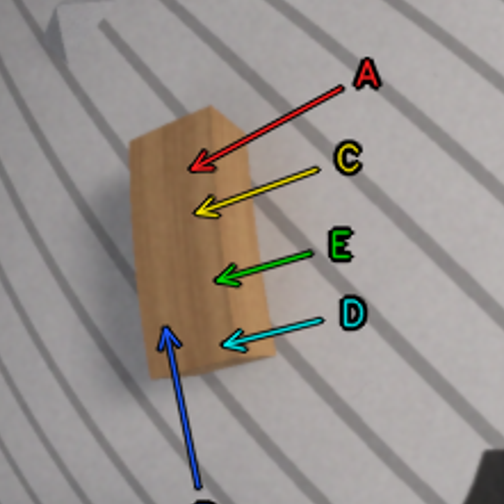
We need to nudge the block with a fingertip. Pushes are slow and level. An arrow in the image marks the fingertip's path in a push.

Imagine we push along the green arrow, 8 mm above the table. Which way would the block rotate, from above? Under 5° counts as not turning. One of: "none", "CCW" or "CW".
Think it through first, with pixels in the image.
The push goes from (310, 253) to (218, 280).
In the image, it goes mostly left.
The center of mass is at (196, 245). Projected to the push's height, it's at (206, 248).
The push's line passes below the center of mass.
Pushing left, below the center of mass, turns it clockwise.
Answer: CW
